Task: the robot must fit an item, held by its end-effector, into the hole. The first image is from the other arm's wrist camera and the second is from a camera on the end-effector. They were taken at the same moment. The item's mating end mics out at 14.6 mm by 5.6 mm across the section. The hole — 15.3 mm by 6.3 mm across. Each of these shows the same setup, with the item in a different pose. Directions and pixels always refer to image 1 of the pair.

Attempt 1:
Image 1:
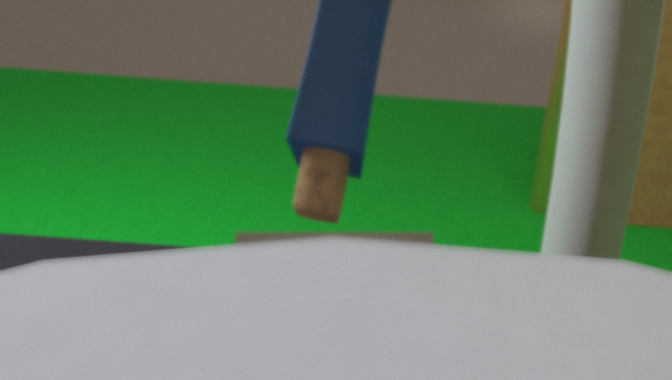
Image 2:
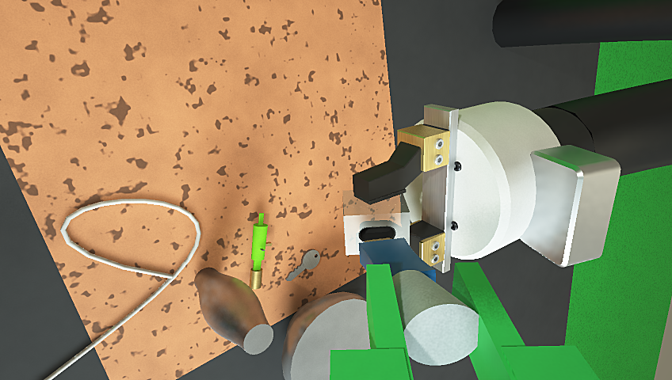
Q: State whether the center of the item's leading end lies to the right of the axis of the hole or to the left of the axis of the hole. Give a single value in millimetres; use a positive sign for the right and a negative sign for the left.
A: -2
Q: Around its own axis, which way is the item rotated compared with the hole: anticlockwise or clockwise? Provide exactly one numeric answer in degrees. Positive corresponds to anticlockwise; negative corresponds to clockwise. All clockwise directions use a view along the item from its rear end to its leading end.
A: 0
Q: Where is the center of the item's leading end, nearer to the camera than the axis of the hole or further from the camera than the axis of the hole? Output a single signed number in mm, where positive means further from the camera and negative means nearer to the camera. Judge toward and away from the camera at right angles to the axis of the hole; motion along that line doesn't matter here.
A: 0
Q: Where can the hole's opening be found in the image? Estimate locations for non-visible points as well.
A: [334, 258]
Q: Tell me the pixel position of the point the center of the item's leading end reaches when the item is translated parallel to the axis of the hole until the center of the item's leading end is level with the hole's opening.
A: [316, 258]

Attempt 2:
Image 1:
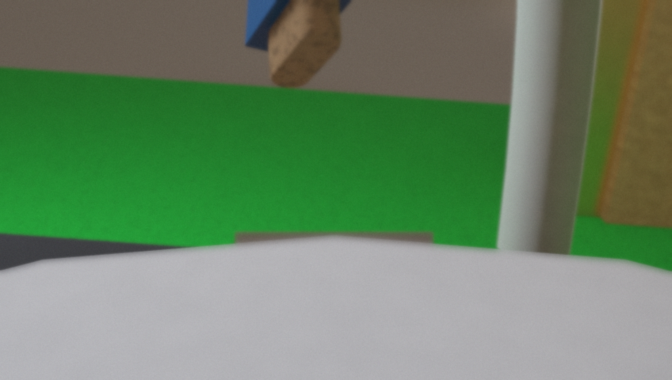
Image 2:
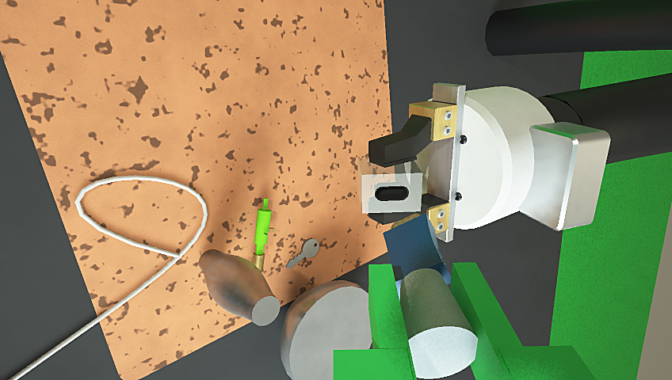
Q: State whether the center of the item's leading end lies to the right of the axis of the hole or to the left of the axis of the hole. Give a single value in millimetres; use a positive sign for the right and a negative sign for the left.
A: -4
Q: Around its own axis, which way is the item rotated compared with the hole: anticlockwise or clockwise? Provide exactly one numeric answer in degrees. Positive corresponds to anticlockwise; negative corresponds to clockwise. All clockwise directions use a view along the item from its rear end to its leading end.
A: 28
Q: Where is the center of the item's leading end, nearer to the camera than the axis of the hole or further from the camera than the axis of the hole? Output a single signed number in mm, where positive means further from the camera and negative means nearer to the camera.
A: -3
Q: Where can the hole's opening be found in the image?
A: [334, 258]
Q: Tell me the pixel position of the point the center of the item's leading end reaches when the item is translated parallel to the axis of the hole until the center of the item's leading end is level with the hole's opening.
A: [301, 254]

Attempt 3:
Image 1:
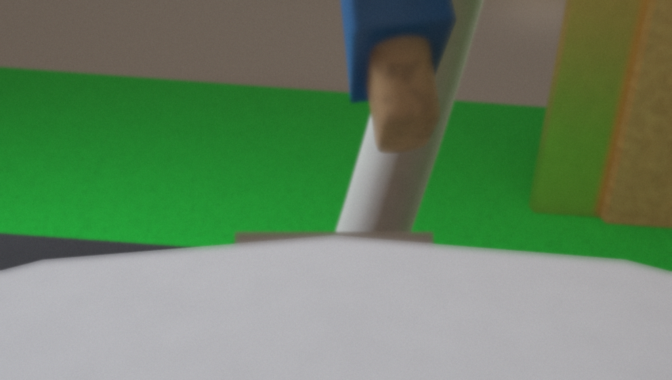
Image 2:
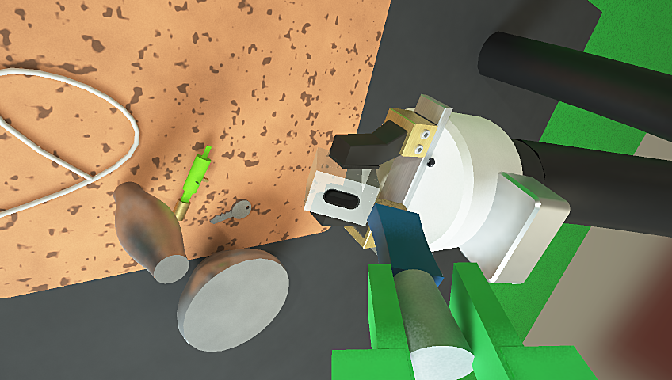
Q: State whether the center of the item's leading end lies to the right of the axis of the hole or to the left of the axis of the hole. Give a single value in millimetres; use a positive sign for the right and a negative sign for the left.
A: 8
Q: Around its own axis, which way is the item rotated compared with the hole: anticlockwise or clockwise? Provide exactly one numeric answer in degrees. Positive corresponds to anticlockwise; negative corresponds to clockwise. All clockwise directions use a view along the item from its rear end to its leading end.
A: -1
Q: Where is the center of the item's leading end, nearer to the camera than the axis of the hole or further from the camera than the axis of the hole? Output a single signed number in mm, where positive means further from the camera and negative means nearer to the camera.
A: -18
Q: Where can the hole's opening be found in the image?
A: [334, 258]
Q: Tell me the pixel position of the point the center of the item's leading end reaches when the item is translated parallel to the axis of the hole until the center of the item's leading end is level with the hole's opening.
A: [409, 222]
